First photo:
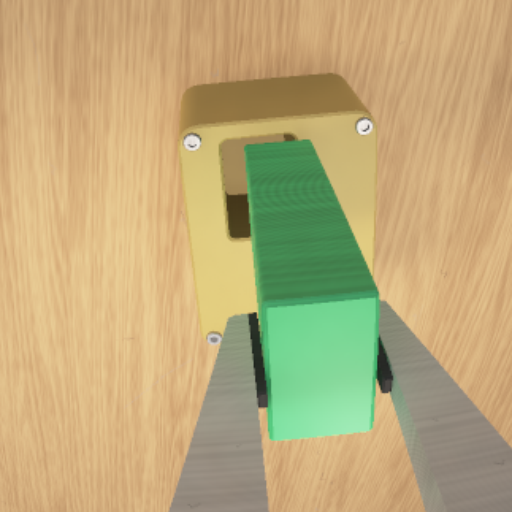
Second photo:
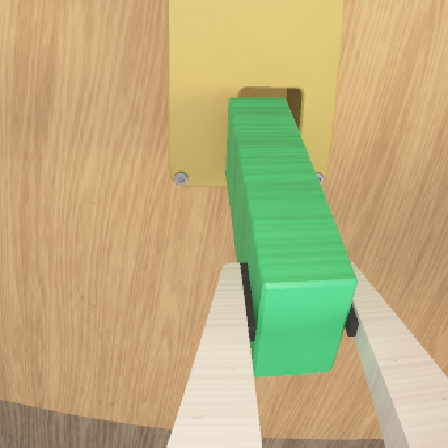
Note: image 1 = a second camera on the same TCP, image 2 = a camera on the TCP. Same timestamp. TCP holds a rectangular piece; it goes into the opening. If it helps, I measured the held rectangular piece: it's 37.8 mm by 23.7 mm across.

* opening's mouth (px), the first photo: (261, 189)
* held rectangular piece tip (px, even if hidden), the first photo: (280, 191)
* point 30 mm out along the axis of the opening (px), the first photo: (269, 230)
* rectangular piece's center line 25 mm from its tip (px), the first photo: (287, 219)
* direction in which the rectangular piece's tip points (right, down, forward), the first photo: [0.04, -0.29, 0.96]
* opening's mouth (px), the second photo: (269, 133)
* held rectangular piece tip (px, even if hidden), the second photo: (254, 137)
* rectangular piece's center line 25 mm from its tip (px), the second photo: (262, 168)
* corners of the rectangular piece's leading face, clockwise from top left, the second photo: (230, 99), (283, 99), (276, 172), (227, 173)
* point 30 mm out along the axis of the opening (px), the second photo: (279, 164)
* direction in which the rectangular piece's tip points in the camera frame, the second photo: [-0.02, -0.46, 0.89]
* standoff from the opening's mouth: 3.5 mm
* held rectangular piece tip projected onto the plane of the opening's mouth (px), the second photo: (253, 134)
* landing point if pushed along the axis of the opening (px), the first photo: (279, 187)
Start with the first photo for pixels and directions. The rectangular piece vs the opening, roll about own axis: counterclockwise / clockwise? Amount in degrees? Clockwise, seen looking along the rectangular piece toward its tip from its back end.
0°
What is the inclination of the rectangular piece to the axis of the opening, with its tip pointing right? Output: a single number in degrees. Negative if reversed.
1
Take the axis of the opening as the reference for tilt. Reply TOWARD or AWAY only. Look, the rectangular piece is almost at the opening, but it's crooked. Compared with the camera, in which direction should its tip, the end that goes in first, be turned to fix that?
TOWARD
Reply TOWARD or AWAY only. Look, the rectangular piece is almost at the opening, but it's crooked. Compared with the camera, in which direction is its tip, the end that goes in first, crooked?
AWAY
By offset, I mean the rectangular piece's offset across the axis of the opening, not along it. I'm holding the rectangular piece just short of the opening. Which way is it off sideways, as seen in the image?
Right.
